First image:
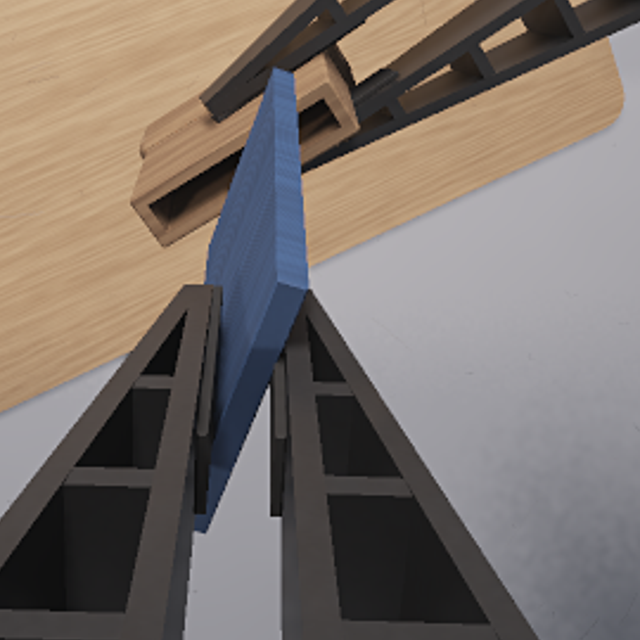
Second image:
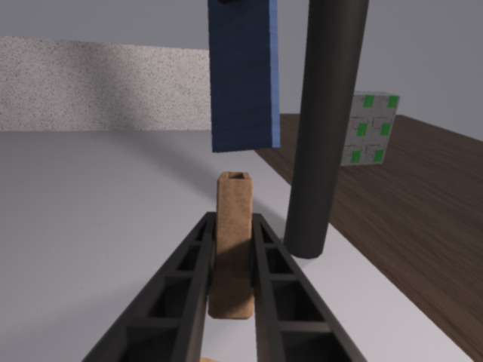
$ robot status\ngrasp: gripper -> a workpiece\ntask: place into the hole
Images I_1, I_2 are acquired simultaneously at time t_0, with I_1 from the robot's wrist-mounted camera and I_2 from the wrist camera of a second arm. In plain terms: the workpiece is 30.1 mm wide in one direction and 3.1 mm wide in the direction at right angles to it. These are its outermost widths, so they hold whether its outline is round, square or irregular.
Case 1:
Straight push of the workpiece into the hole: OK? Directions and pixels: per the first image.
No. Tilt the workpiece's rear end 4 degrees toward the camera, pivoting on its leading end. Twist it 38 degrees clockwise, as seen from its rear end. Shift the workpiece 0.9 mm left and 3.2 mm away from the camera. Then guide it straight in.
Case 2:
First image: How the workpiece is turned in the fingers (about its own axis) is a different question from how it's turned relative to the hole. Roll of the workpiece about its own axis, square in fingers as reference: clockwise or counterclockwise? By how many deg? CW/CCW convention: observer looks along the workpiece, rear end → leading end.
clockwise, 17 degrees
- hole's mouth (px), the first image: (243,166)
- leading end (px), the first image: (249,163)
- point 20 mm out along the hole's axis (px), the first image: (240,212)
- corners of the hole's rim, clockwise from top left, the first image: (147,205), (323,97), (341,126), (166,232)
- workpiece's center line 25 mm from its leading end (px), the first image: (246,239)
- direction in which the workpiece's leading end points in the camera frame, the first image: [-0.01, -0.45, 0.89]
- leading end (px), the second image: (242,150)
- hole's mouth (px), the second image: (235,174)
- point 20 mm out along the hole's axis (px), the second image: (237,113)
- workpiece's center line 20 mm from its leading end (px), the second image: (241,87)
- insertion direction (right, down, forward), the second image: [-0.04, 1.00, 0.08]
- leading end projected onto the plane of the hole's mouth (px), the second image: (241,175)
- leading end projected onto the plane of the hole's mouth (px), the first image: (250,147)
